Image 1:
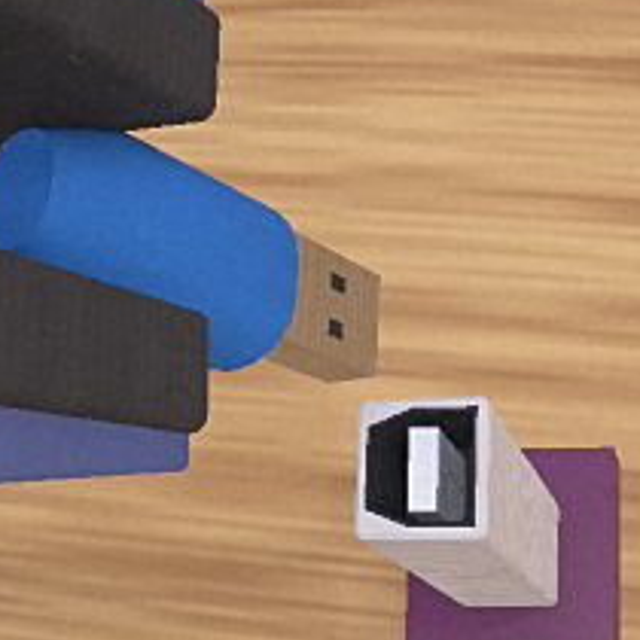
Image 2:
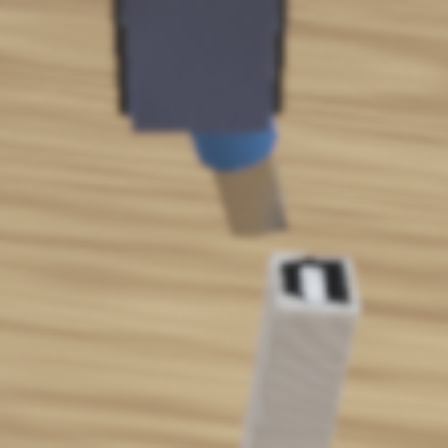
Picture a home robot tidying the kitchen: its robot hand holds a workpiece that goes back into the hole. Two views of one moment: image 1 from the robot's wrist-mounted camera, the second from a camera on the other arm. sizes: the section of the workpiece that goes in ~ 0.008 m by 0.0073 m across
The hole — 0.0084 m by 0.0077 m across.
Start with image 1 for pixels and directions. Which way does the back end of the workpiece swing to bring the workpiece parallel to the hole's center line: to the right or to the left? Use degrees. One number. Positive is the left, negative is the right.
-20
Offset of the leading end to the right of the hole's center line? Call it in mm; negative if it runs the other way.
-6
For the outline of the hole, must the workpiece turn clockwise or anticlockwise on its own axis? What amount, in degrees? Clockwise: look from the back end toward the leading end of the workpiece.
0°
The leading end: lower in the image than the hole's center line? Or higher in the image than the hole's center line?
Higher
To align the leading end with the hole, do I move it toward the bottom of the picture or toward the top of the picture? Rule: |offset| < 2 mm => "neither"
Down
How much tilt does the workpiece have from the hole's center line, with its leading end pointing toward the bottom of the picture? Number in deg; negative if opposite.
0
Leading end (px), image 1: [340, 333]
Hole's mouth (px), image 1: [420, 466]
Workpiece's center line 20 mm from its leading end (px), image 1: [169, 257]
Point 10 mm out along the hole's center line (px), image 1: [389, 436]
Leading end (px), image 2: [259, 218]
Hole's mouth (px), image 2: [314, 280]
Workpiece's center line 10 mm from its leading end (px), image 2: [241, 157]
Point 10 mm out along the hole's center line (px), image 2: [326, 215]
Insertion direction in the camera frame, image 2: [-0.10, 0.79, 0.60]
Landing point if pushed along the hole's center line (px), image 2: [257, 227]
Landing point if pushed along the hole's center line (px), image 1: [345, 338]
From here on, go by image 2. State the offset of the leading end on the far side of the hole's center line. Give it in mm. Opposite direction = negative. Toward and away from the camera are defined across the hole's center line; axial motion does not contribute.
9
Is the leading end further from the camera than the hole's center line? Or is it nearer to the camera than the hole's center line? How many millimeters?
9 mm further
